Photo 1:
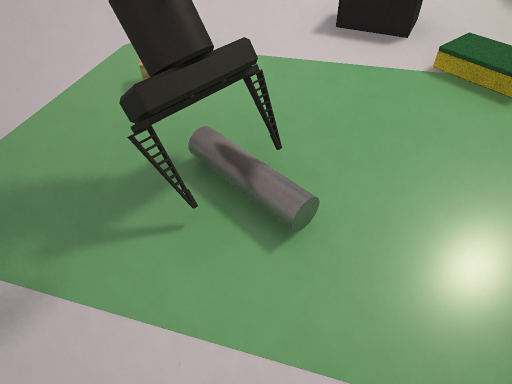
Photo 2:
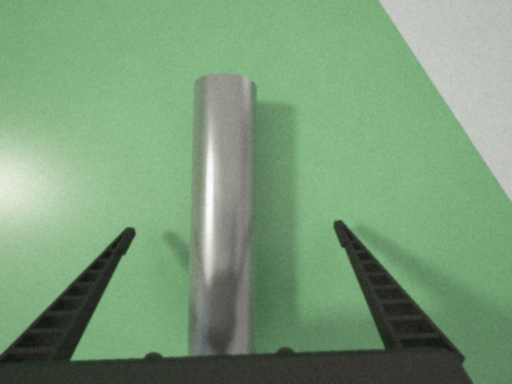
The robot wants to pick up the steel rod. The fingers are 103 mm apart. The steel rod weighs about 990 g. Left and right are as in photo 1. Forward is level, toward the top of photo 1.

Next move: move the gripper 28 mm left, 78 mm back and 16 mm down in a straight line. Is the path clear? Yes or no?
No
